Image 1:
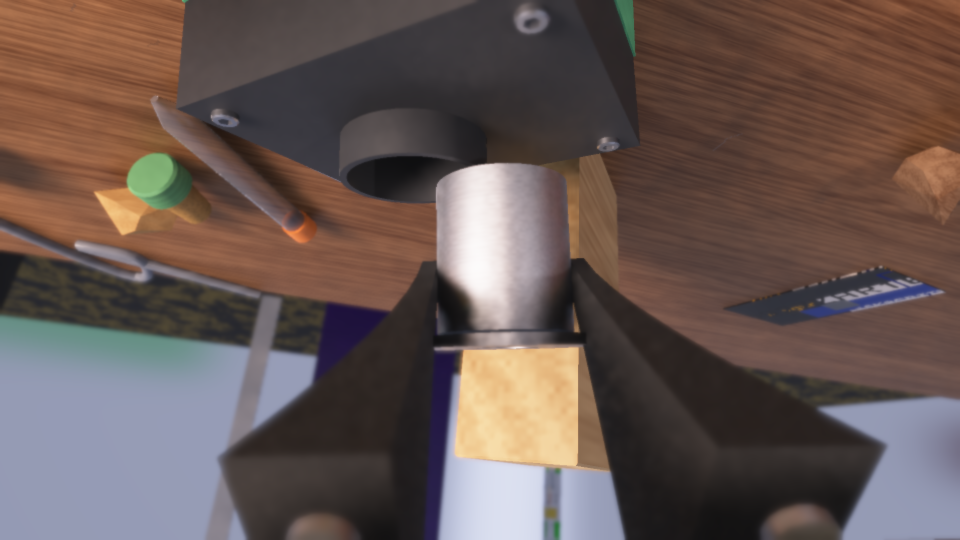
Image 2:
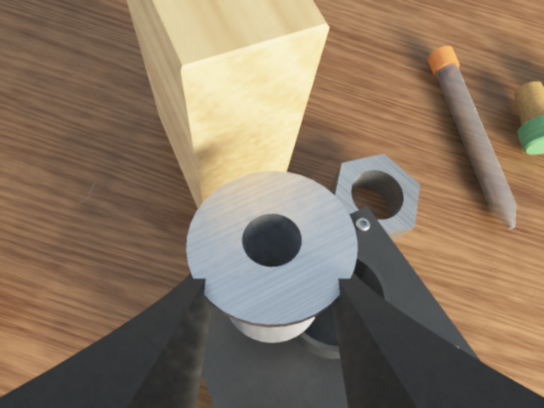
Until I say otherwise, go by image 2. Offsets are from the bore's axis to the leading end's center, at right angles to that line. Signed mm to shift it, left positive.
-16.9 mm
